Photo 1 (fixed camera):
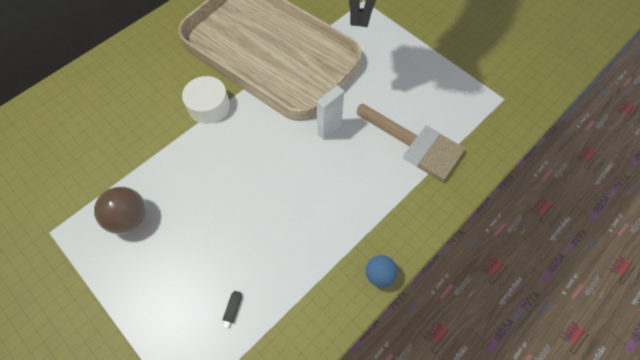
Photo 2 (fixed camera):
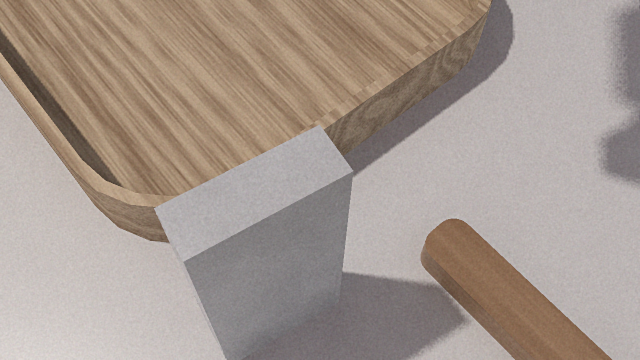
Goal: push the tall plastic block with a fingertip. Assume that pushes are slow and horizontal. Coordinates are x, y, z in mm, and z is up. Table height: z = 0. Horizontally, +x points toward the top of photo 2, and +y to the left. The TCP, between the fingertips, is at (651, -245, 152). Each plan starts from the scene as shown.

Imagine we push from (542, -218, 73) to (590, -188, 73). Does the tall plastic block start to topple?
Yes.

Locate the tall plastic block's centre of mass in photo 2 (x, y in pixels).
(267, 265)

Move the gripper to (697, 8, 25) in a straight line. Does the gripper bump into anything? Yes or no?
Yes

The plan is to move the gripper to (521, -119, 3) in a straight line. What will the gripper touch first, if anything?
The tall plastic block

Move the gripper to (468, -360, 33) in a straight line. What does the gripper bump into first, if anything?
Nothing

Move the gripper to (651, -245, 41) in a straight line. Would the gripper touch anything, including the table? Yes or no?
No

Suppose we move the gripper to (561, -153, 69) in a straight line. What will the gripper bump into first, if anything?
The tall plastic block
